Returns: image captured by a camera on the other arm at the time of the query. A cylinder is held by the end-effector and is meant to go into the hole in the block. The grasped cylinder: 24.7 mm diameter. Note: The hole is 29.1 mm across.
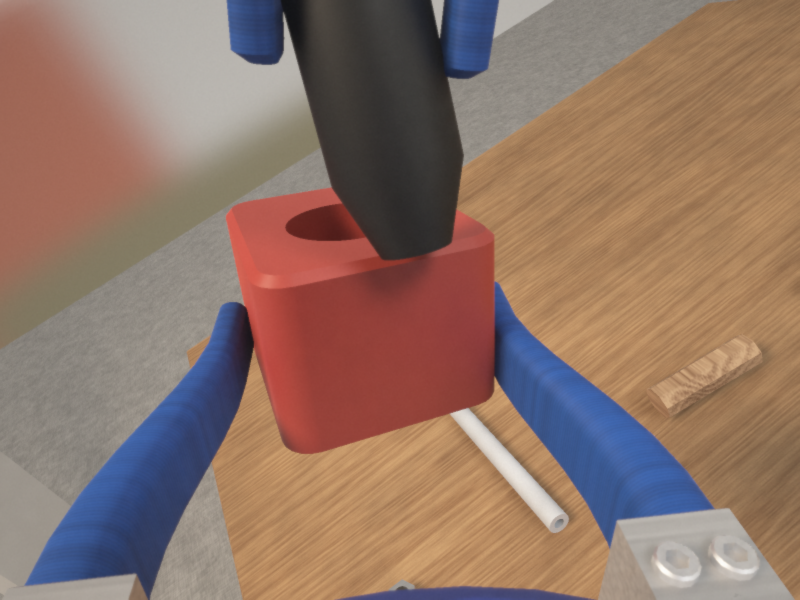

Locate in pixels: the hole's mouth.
(346, 219)

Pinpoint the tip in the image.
(416, 249)

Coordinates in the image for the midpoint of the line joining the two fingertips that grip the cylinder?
(361, 63)

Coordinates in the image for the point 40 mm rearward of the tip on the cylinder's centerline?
(362, 24)

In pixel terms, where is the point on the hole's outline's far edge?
(347, 202)

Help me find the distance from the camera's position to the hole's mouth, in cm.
13.9 cm

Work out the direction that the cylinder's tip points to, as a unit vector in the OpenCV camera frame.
[0.24, 0.94, 0.26]

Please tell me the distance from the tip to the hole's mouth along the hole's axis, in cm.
0.29 cm

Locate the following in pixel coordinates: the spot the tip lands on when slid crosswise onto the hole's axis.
(344, 207)

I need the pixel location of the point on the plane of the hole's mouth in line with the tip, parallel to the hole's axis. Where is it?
(417, 263)

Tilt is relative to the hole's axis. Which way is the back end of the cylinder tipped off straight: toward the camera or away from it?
The back end is tipped away from the camera.

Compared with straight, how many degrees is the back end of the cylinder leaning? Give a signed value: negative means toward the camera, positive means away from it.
+11°

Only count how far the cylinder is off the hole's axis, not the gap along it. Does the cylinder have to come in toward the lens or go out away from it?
out

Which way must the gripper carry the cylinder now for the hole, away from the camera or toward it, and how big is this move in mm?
Away from the camera, 31.4 mm.

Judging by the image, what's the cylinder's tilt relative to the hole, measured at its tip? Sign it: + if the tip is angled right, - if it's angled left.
9°

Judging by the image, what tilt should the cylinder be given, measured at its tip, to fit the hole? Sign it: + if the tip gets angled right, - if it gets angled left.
-9°

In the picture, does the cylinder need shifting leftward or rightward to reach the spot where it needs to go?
It needs shifting leftward.

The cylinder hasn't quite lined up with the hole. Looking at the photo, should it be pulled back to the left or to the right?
It should be pulled back to the left.
